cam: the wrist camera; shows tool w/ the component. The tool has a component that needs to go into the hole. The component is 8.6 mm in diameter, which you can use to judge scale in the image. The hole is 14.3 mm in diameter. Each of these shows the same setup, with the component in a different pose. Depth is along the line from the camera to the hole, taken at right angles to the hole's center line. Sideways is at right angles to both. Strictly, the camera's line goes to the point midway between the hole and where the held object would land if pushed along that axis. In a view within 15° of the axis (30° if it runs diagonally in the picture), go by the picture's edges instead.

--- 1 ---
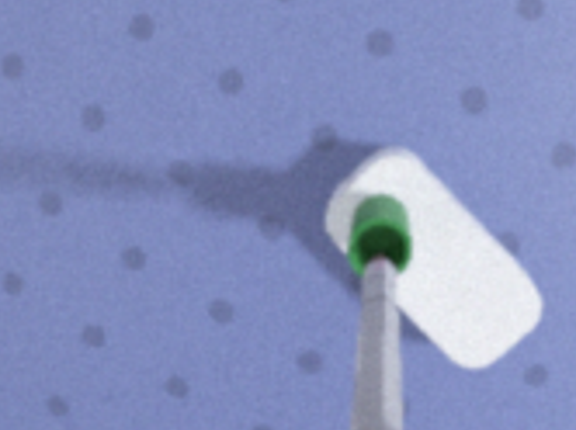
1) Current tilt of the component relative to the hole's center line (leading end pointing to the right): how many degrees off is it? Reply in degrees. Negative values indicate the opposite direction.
0

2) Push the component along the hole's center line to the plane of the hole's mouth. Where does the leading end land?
(380, 251)

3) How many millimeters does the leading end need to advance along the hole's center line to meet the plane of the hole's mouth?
Can't tell exactly at this size: probably 0 to 14 mm. A closer look would settle it.

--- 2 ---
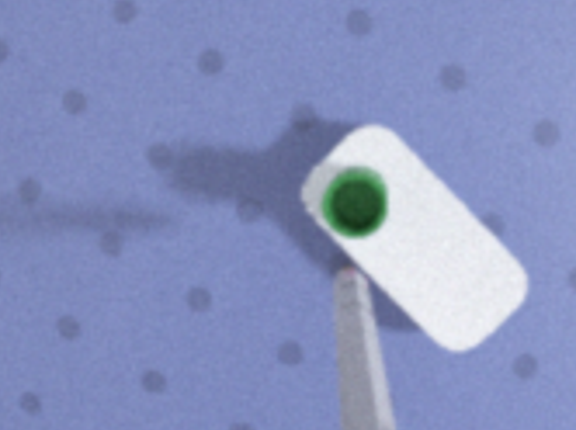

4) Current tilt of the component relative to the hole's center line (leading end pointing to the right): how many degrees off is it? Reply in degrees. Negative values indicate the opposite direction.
-5

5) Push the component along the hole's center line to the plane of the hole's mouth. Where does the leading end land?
(347, 265)

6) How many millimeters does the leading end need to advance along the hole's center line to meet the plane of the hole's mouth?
Can't tell exactly from nearly end-on: probably 0 to 10 mm. A look from the side would help.

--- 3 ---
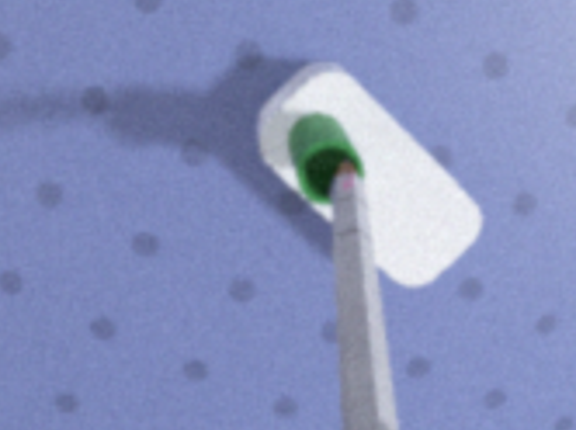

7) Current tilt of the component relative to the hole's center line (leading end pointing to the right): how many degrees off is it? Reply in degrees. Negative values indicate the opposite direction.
9

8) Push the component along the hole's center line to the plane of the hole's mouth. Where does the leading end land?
(345, 158)

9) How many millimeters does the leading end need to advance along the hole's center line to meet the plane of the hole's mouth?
Can't tell exactly at this size: probably 0 to 11 mm. A closer look would settle it.

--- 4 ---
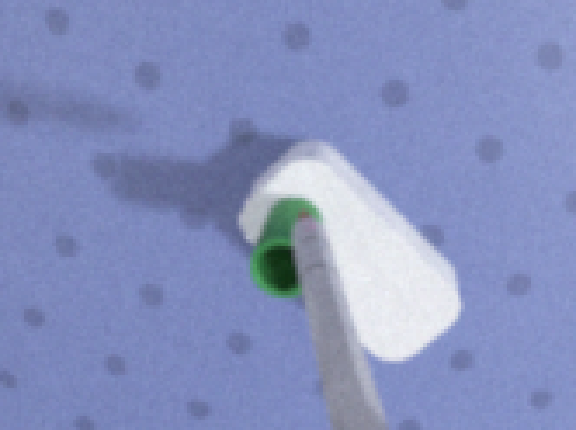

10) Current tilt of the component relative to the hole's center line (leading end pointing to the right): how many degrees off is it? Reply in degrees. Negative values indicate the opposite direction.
-10

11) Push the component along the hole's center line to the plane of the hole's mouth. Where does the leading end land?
(303, 206)

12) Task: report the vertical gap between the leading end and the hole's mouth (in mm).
1.7 mm

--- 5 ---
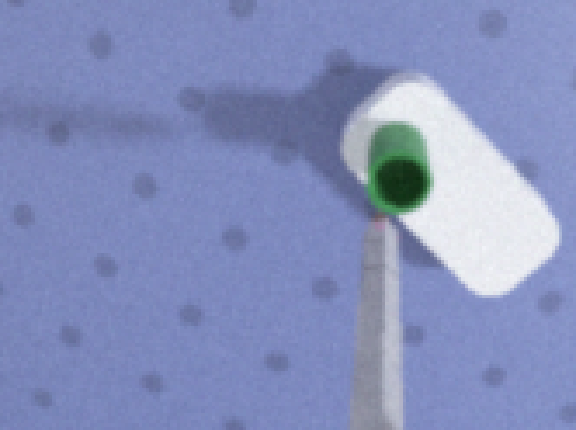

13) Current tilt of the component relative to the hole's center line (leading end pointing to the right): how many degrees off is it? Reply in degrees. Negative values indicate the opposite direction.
0

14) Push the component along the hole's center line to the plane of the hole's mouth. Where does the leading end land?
(380, 205)

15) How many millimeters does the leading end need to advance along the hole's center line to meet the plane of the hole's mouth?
Can't tell exactly at this size: probably 0 to 15 mm. A closer look would settle it.

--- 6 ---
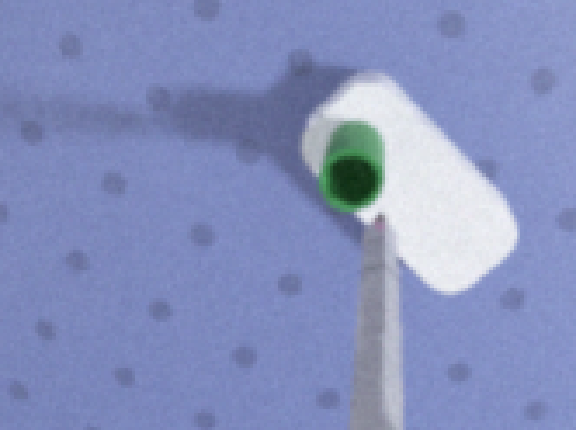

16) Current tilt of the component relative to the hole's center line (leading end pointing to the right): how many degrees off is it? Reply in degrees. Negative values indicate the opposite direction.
0

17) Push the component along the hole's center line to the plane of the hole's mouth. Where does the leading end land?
(380, 199)

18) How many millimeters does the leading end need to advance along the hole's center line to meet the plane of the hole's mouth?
Can't tell exactly at this size: probably 0 to 19 mm. A closer look would settle it.

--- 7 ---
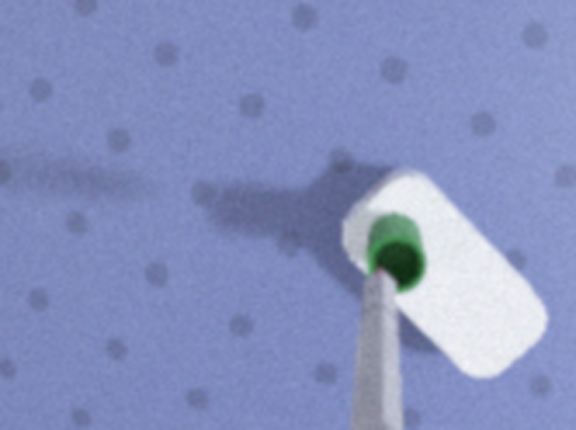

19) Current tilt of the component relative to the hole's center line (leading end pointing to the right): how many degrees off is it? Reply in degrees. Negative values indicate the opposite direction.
0

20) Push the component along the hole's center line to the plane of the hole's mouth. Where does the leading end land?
(379, 253)

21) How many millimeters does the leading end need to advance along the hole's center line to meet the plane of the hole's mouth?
Can't tell exactly at this size: probably 3 to 28 mm. A closer look would settle it.

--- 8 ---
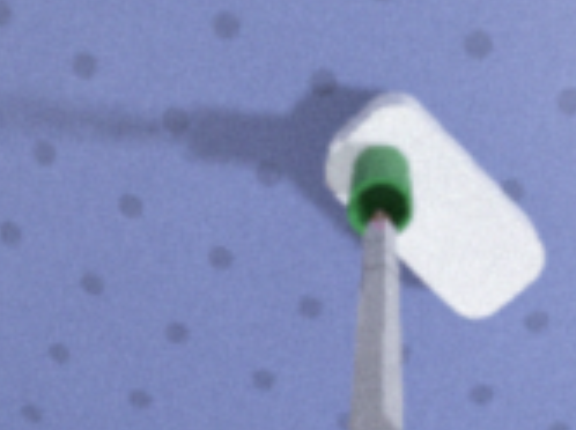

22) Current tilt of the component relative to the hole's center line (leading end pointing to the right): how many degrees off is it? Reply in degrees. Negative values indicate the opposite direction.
0

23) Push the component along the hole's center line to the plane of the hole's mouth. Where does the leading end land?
(380, 209)

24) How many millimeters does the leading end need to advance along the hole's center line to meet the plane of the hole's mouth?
Can't tell exactly at this size: probably 0 to 11 mm. A closer look would settle it.
